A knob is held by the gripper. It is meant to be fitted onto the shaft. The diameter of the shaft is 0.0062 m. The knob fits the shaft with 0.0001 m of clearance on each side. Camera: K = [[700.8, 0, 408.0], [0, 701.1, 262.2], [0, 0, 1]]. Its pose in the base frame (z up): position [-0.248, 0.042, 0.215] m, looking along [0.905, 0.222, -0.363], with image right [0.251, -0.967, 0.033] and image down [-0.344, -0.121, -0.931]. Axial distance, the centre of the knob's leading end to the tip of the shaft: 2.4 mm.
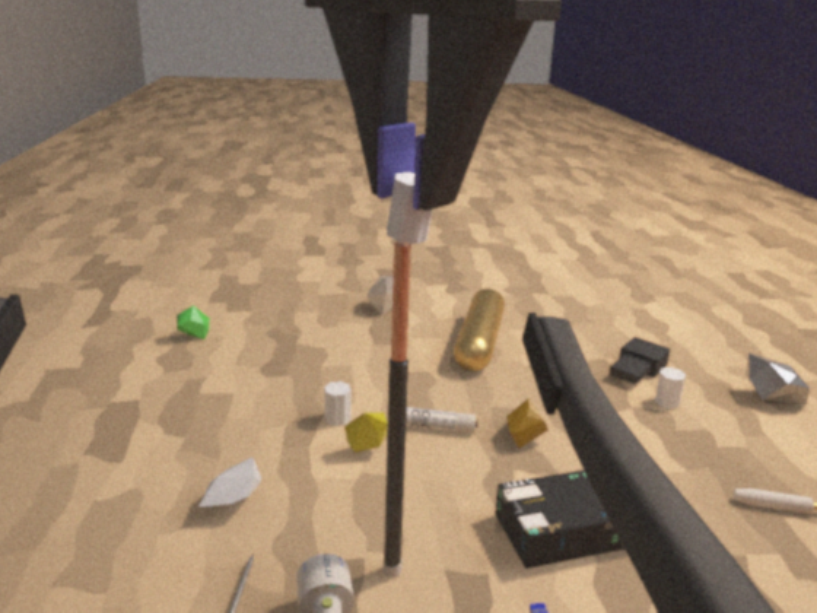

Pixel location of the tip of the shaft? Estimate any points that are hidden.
[402, 241]
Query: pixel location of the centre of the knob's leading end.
[406, 236]
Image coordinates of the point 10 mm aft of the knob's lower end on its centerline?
[410, 209]
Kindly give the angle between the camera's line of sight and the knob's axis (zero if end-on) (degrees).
69
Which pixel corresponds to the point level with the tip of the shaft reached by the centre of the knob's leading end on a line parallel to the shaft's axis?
[405, 242]
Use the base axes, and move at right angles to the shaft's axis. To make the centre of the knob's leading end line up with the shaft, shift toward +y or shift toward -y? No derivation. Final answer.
+y
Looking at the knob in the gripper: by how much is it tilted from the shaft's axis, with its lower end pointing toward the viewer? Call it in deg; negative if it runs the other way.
-2
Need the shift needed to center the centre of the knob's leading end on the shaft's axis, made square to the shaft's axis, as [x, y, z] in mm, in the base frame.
[0.7, 1.4, 0.0]
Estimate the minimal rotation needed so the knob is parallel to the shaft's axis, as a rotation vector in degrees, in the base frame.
[-8, 0, 0]
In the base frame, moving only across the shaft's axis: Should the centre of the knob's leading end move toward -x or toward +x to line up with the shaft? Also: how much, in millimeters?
0.7 mm +x
